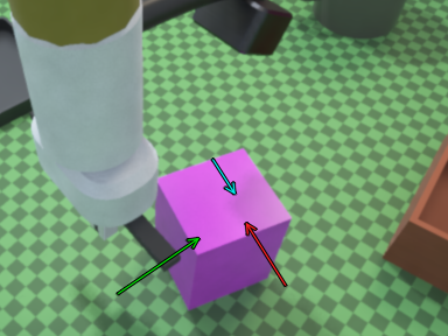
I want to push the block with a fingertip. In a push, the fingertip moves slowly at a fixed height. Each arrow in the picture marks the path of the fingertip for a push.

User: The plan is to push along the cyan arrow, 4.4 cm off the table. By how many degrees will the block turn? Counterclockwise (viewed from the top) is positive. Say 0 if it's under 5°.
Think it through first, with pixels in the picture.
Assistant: The push goes from [212, 159] to [234, 193].
In the picture, it goes mostly down.
The center of mass is at [215, 231]. Projected to the push's height, it's at [216, 227].
The push's line passes right of the center of mass.
Pushing down, right of the center of mass, turns it clockwise.
Answer: -27
